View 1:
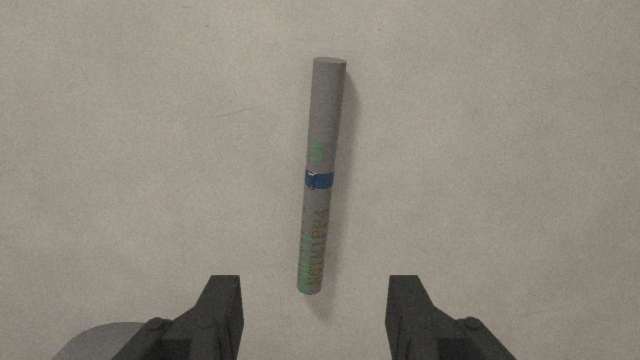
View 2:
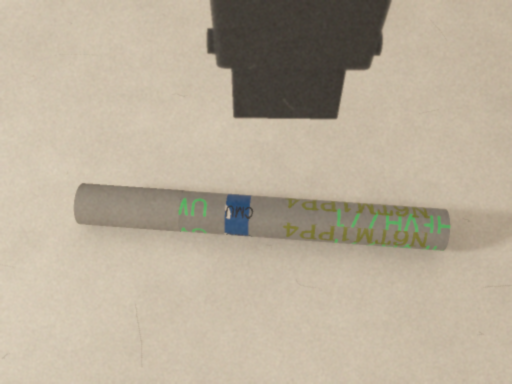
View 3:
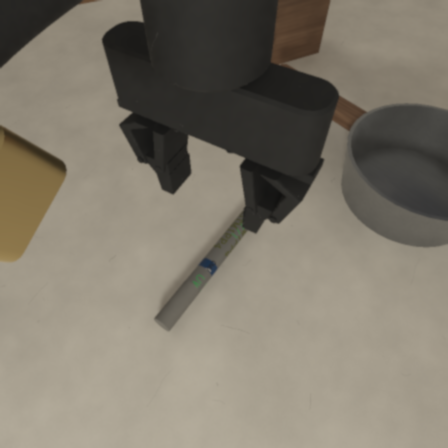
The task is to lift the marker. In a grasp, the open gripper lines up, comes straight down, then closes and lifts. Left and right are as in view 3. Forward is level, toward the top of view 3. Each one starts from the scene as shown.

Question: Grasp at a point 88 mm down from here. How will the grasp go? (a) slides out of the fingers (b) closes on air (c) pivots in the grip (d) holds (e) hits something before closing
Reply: d

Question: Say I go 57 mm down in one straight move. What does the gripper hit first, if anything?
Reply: Nothing

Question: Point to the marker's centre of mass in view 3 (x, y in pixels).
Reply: (212, 261)

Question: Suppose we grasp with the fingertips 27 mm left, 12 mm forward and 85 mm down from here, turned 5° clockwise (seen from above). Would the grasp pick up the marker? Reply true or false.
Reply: false

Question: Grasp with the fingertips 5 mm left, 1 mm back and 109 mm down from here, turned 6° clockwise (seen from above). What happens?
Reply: A finger hits the table on the way in.

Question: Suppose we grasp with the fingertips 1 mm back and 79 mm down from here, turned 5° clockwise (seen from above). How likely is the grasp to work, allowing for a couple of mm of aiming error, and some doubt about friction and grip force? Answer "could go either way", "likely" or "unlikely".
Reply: could go either way

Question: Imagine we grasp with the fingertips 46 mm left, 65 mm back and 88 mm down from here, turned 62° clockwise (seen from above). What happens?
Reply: A finger hits the marker on the way in.

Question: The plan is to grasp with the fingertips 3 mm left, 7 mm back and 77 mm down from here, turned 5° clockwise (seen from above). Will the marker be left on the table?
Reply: Yes

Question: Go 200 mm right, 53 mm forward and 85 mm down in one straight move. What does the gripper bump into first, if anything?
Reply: The pan

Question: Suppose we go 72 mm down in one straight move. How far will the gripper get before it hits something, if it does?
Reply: All the way

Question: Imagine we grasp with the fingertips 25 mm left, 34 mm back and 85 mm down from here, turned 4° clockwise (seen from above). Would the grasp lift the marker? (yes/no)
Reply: yes

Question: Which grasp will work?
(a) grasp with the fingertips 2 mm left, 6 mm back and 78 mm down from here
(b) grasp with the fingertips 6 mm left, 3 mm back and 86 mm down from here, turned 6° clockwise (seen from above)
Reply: (b)
